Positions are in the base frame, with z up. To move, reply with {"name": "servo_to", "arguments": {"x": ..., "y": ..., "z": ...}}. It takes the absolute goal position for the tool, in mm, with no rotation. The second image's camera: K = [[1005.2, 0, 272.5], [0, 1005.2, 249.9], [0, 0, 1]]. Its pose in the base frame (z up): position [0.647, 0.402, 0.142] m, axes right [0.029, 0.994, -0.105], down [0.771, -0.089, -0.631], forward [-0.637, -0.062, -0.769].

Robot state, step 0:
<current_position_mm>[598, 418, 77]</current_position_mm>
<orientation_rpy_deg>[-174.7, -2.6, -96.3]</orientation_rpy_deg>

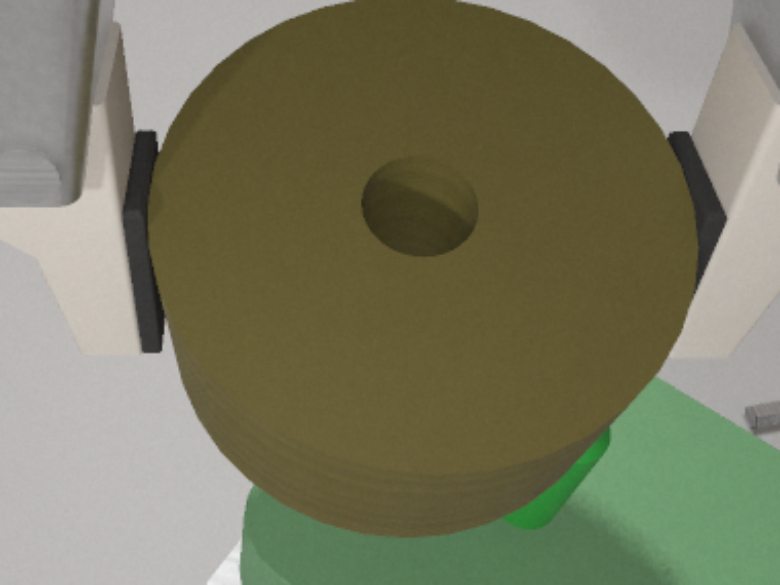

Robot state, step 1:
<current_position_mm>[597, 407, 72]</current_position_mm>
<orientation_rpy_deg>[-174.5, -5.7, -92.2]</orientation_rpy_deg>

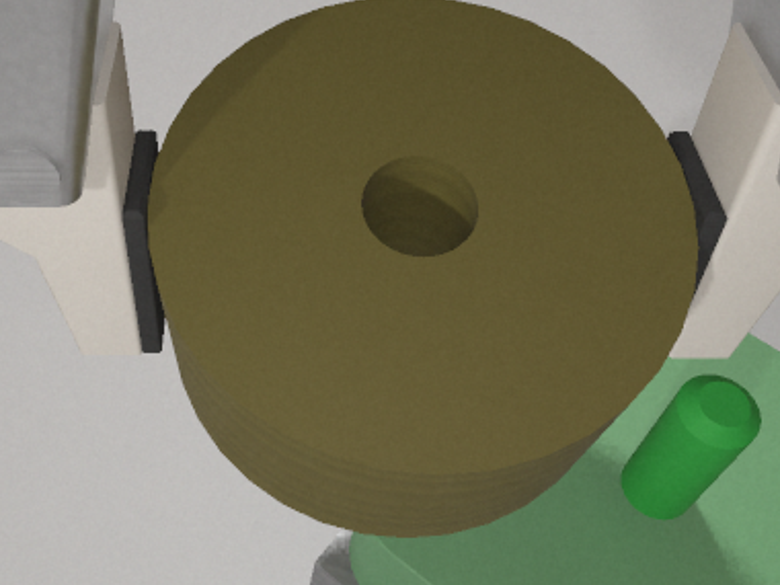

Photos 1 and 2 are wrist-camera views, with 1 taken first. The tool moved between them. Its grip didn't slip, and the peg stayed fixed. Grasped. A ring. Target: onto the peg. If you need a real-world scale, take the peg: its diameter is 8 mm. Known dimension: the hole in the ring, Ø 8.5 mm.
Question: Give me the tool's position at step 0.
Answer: [598, 418, 77]

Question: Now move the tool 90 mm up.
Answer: {"name": "servo_to", "arguments": {"x": 597, "y": 407, "z": 162}}

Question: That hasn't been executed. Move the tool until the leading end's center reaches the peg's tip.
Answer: {"name": "servo_to", "arguments": {"x": 600, "y": 438, "z": 57}}
